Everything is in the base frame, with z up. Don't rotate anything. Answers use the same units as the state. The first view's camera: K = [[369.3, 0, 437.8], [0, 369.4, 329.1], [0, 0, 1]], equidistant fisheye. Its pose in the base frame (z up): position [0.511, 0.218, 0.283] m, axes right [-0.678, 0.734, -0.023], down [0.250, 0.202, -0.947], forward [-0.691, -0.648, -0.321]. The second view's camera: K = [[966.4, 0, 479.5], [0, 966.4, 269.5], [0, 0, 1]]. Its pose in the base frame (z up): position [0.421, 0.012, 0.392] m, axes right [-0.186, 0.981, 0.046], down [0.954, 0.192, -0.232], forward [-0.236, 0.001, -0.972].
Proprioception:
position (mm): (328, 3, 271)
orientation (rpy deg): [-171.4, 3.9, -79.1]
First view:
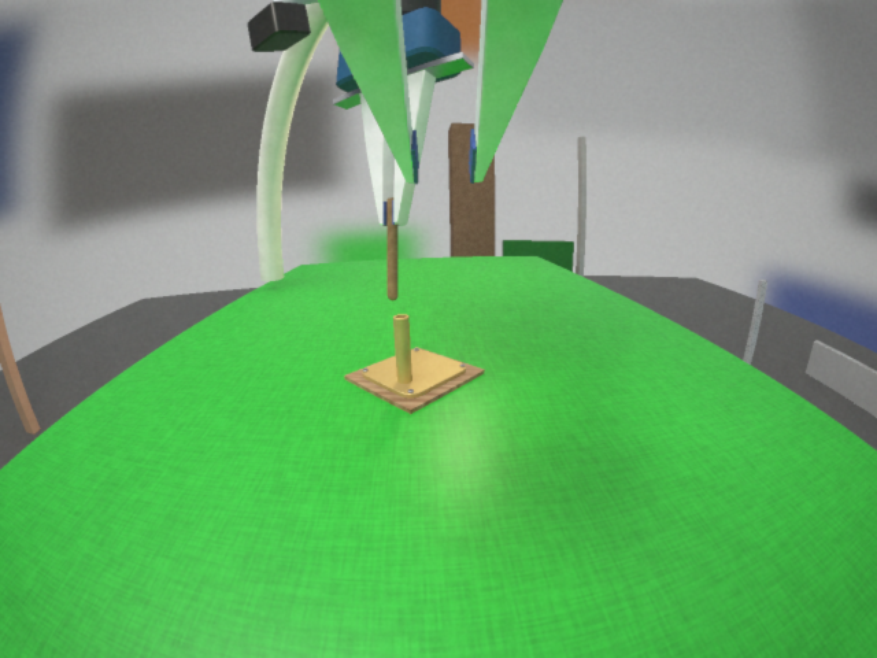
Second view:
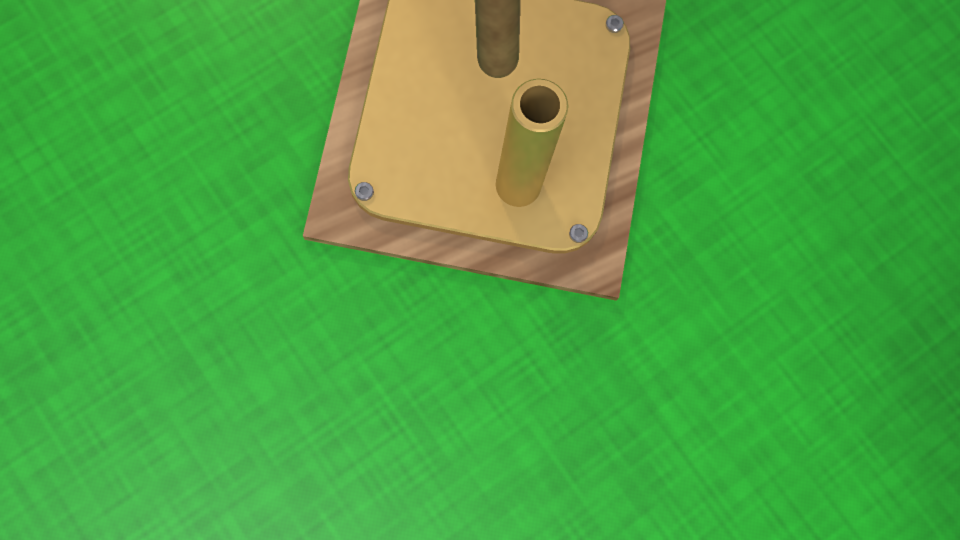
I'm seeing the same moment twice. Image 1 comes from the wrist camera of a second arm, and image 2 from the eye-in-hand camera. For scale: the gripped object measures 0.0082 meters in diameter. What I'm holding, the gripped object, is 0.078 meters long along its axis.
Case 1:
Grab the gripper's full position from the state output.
(328, 3, 271)
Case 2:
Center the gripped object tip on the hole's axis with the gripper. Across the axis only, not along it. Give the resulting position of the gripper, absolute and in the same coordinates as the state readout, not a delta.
(329, 13, 271)
